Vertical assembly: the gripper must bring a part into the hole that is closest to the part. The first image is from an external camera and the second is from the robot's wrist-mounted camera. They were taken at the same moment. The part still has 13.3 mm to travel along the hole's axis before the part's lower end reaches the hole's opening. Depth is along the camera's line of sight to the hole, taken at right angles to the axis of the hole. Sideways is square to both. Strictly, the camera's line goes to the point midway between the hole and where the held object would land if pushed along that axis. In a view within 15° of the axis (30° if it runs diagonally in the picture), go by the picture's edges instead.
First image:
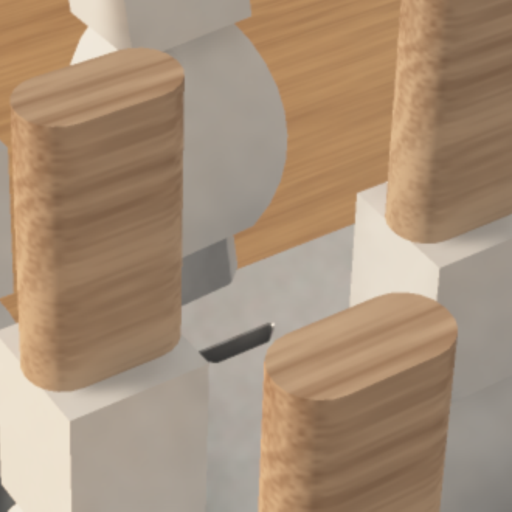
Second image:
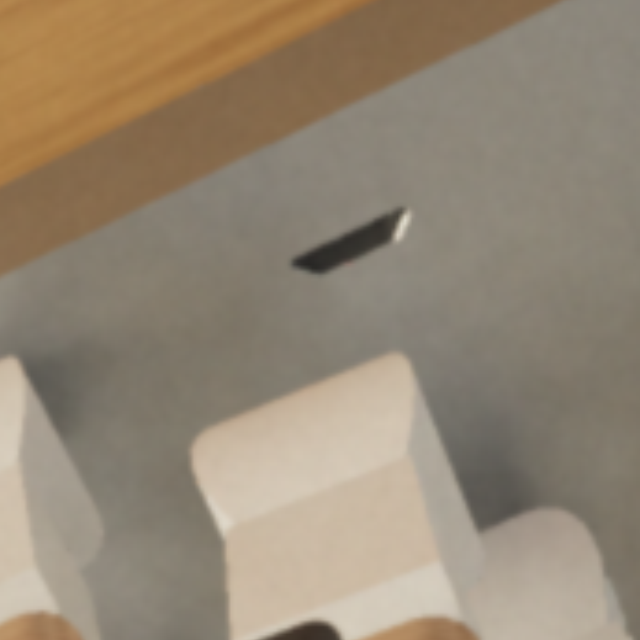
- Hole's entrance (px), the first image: (237, 345)
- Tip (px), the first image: (201, 291)
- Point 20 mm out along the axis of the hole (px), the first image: (242, 185)
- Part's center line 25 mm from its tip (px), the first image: (168, 64)
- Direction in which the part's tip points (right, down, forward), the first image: [0.06, 0.86, 0.51]
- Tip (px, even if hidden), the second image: (320, 406)
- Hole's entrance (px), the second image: (352, 246)
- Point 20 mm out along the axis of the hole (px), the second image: (410, 343)
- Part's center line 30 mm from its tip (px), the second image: (351, 573)
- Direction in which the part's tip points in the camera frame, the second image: [0.04, -0.46, 0.89]
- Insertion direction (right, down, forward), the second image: [-0.09, -0.51, 0.85]
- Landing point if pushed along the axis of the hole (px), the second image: (288, 338)
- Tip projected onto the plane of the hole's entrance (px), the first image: (199, 397)
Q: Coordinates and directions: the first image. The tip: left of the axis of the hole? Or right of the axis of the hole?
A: Left
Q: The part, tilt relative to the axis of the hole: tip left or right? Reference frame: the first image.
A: Right
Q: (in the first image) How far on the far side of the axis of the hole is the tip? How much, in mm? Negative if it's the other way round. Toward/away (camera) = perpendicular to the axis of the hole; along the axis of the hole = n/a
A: -7.8
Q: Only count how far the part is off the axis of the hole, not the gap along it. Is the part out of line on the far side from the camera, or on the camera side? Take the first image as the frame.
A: On the camera side, 7.8 mm.
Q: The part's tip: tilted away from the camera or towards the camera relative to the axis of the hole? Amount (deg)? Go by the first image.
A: Towards, 3°
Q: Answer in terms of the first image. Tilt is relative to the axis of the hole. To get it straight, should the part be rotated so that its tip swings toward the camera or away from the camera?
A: Away from the camera
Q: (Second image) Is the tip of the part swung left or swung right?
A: It's swung right.
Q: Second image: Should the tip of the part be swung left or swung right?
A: It should be swung left.
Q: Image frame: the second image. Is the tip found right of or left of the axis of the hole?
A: Left
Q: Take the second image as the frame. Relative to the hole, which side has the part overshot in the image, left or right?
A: Left
